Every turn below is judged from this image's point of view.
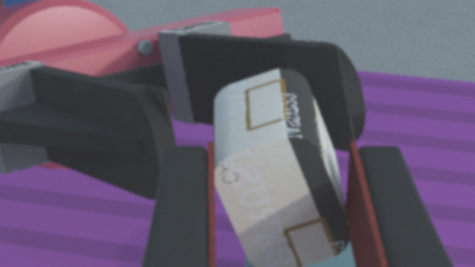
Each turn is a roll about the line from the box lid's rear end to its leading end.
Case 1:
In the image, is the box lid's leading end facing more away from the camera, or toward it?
Away
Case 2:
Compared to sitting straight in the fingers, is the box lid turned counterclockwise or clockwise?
Counterclockwise
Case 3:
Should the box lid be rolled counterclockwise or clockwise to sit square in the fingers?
Clockwise
